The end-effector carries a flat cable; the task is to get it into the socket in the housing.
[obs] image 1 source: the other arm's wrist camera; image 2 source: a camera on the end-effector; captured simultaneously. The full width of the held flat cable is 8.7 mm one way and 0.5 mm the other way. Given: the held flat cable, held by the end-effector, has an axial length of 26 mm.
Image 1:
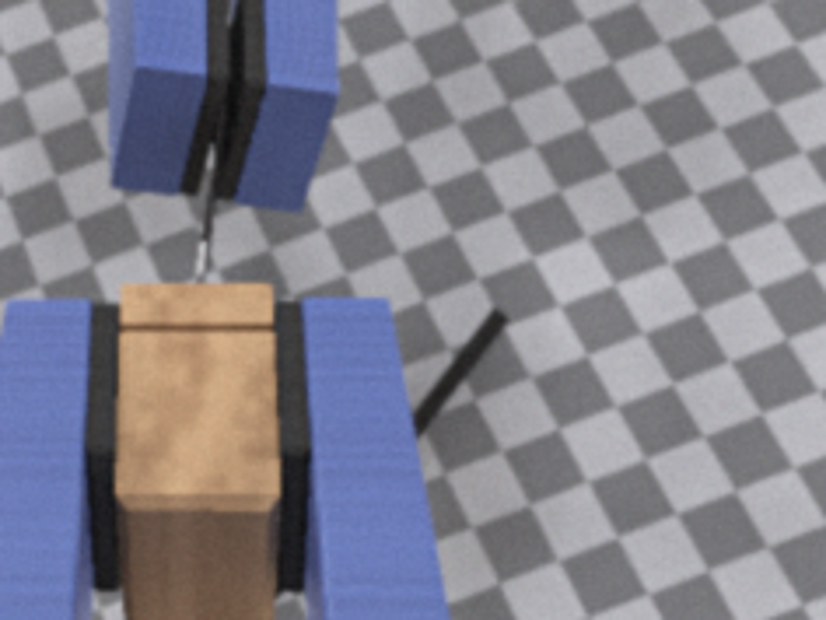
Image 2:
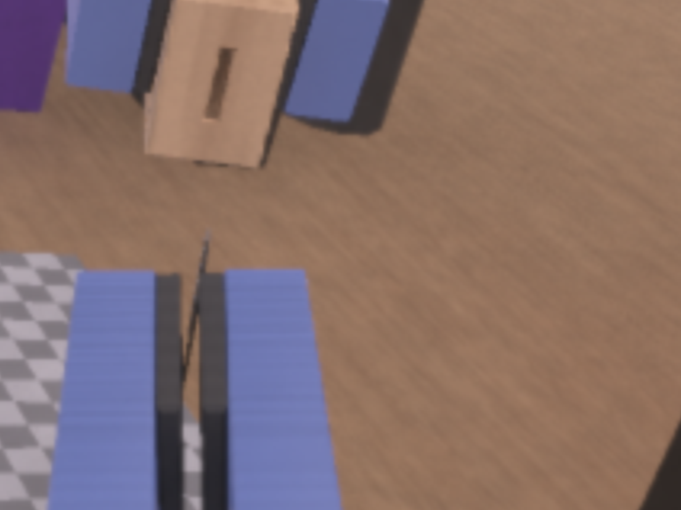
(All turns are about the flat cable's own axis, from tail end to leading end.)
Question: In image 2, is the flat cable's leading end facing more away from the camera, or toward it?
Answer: away
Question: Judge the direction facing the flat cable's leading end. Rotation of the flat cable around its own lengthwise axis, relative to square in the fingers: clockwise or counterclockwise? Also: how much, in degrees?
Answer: 11 degrees counterclockwise
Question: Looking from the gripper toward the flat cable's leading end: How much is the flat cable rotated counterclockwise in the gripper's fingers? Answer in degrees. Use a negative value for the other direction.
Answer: -11
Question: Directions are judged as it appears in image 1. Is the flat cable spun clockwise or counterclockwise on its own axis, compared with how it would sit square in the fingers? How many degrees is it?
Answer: 11 degrees counterclockwise
